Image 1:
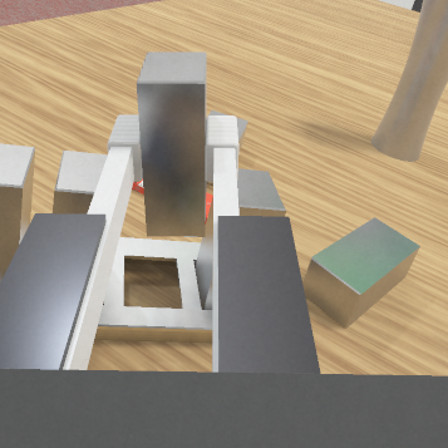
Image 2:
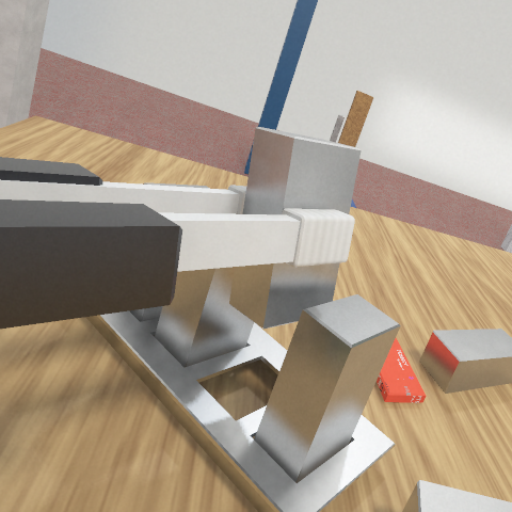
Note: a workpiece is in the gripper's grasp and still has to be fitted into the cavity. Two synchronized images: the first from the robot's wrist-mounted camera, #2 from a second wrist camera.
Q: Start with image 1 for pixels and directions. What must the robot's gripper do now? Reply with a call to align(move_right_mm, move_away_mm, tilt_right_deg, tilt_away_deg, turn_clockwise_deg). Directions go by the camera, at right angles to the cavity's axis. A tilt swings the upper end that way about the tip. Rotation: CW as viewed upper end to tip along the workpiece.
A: align(-4.1, 1.7, 11, 3, -9)
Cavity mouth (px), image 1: [152, 280]
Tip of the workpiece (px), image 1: [178, 214]
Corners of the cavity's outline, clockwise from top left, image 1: [124, 255], [176, 258], [182, 308], [123, 306]
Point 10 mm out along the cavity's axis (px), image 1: [156, 259]
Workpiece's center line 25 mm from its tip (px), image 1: [176, 150]
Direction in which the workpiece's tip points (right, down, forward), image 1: [0.00, 0.88, 0.47]
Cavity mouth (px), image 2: [250, 384]
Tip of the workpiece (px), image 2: [281, 310]
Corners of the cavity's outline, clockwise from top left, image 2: [196, 380], [262, 355], [299, 389], [235, 420]
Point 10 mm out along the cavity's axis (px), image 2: [259, 360]
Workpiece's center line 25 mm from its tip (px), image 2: [294, 232]
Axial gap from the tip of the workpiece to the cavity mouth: 32 mm
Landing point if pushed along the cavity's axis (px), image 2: [250, 394]
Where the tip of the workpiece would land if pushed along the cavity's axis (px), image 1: [162, 286]
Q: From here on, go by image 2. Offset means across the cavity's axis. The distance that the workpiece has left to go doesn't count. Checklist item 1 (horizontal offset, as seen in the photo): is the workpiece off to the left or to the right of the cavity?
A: Right
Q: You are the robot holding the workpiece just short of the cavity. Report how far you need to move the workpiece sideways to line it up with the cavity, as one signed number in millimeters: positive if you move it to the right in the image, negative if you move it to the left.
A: -1 mm
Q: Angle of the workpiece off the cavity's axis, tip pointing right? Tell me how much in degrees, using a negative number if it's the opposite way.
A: 9
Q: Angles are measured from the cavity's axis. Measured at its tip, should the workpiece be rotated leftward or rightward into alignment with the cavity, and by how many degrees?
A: Leftward, 9°
